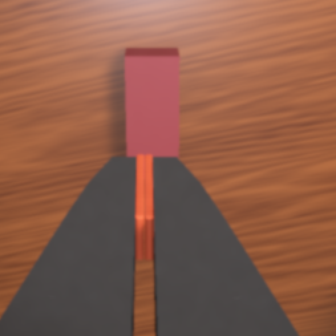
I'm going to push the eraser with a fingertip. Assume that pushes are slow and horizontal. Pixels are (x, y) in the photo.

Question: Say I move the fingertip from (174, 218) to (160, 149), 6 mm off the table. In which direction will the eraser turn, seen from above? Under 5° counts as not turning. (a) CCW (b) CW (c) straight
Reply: c
